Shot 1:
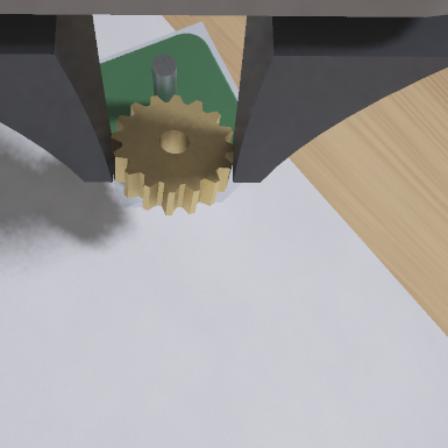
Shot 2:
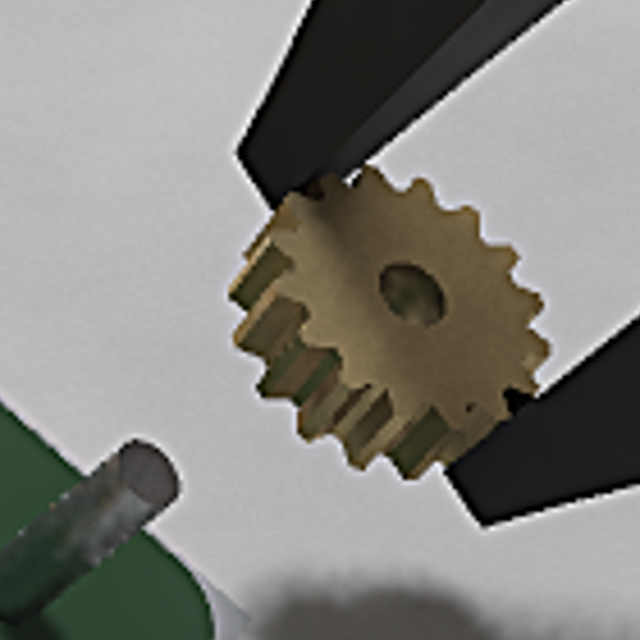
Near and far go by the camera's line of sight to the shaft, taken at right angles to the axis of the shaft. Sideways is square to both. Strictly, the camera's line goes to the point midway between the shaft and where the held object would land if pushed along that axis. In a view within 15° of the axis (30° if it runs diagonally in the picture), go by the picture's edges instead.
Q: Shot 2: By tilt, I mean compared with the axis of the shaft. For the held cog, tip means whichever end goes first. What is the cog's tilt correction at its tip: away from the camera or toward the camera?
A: The tip needs 10° toward the camera.
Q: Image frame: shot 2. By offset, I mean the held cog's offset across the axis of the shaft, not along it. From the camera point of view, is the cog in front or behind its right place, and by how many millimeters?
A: Behind, 33.1 mm
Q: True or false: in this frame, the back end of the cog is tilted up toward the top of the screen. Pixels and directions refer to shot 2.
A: True
